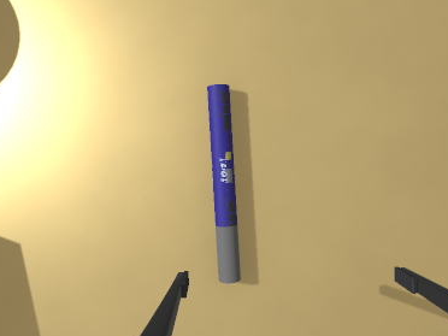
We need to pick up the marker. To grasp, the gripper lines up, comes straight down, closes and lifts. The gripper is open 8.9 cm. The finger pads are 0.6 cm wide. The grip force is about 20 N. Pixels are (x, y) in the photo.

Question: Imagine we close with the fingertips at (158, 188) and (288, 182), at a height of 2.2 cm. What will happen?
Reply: The fingers miss it, and close on air.
